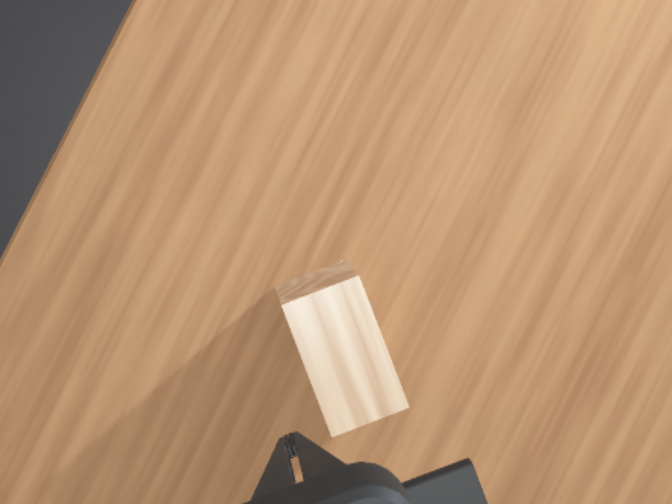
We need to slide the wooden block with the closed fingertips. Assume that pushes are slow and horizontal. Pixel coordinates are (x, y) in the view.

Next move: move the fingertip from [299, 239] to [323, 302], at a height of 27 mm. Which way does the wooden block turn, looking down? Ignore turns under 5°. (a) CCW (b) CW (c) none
c
